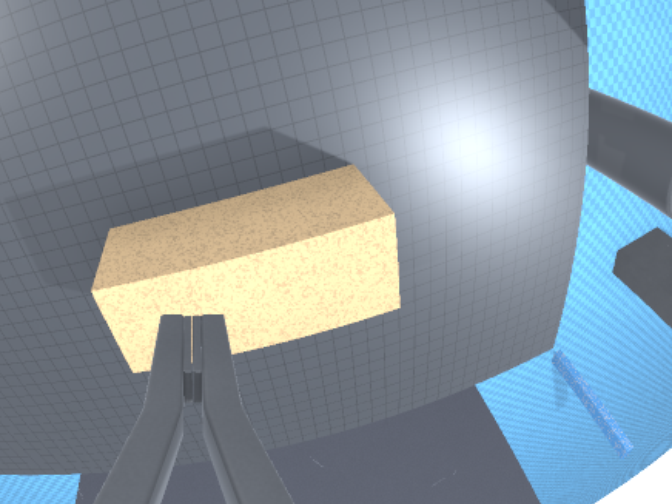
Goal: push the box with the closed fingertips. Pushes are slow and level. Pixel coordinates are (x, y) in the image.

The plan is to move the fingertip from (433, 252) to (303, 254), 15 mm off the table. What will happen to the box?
It slides along with almost no turn.
